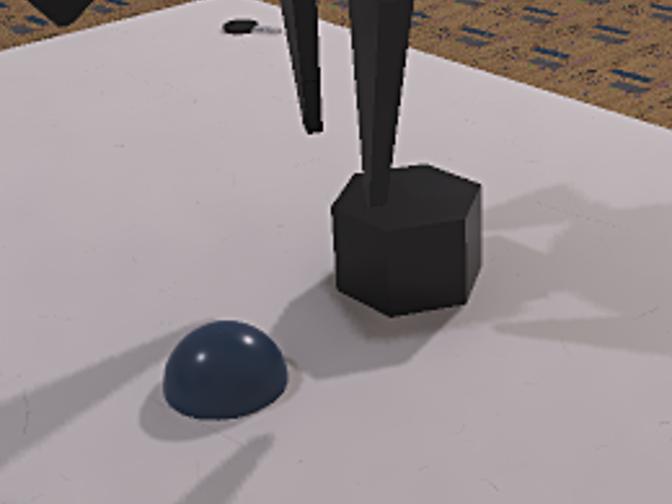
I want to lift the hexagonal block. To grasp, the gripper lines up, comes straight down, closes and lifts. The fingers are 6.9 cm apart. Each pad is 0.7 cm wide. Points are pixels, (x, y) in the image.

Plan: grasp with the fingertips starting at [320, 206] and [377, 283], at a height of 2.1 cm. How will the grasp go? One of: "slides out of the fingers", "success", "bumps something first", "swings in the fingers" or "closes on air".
slides out of the fingers
